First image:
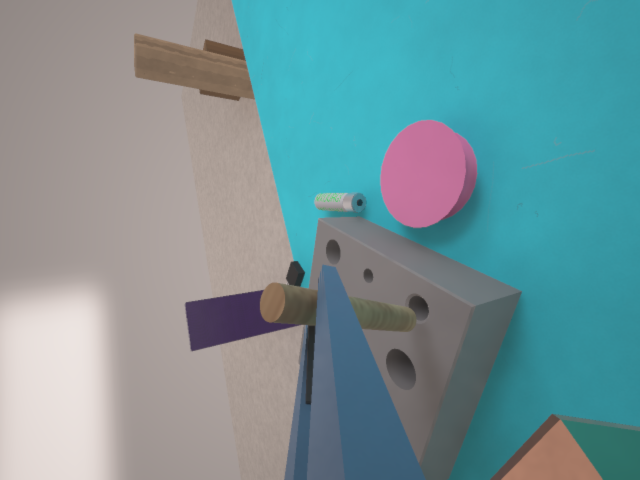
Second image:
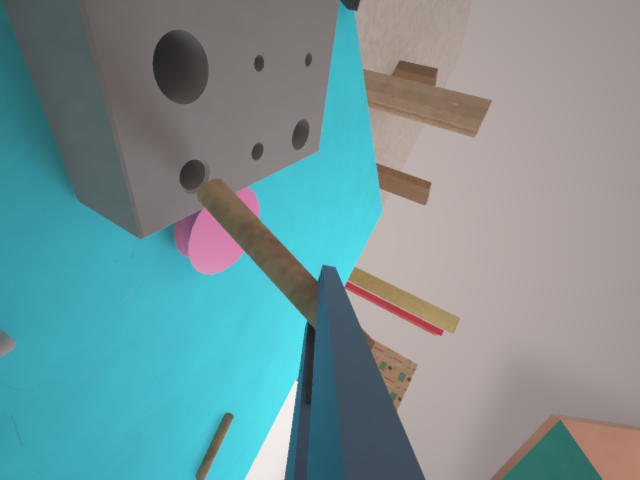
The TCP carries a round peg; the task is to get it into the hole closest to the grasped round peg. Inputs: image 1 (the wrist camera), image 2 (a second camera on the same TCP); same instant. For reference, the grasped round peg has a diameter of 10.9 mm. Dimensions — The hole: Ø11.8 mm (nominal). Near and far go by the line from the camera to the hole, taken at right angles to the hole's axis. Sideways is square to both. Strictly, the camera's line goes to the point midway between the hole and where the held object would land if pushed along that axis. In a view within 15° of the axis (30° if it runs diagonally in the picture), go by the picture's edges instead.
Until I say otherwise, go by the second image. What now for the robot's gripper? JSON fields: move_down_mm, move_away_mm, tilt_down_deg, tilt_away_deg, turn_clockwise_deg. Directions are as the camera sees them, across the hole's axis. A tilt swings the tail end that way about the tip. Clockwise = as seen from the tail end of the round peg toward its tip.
{"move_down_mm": -2.2, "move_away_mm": 3.4, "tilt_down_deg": -20, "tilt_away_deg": -9, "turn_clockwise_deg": 0}
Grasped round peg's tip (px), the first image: (404, 319)
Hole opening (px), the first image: (416, 308)
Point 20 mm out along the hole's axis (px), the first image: (385, 317)
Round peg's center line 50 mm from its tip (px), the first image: (330, 309)
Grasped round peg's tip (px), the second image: (210, 190)
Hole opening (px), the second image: (195, 176)
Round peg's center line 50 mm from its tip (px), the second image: (308, 296)
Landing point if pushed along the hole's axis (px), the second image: (186, 178)
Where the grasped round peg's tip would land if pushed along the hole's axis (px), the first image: (423, 314)
